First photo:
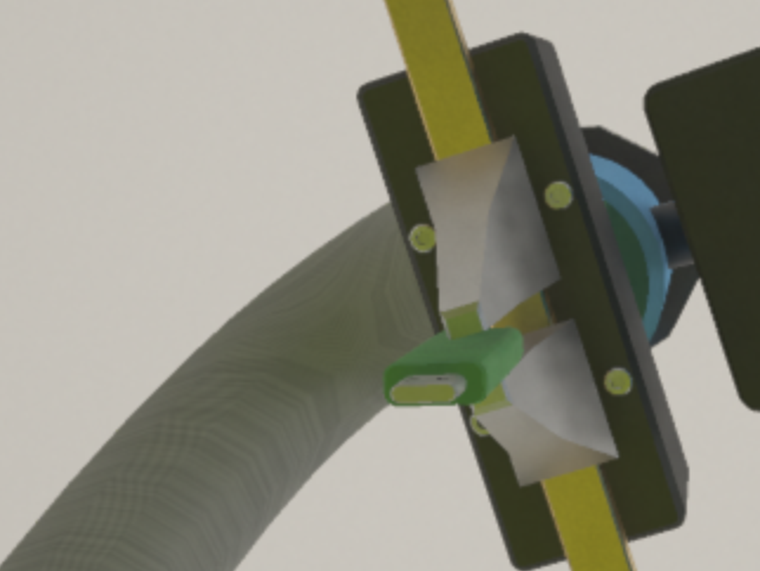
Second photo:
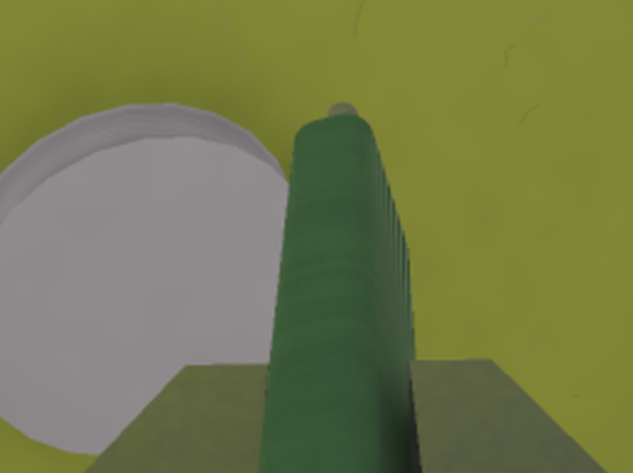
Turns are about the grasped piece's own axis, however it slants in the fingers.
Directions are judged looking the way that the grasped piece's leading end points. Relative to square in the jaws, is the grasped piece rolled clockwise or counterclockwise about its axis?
counterclockwise
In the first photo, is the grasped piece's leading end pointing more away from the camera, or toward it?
toward
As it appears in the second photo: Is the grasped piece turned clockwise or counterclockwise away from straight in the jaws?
counterclockwise
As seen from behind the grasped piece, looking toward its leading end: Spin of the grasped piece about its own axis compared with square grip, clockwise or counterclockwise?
counterclockwise
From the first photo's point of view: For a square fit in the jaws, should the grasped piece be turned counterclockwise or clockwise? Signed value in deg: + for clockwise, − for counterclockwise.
-15
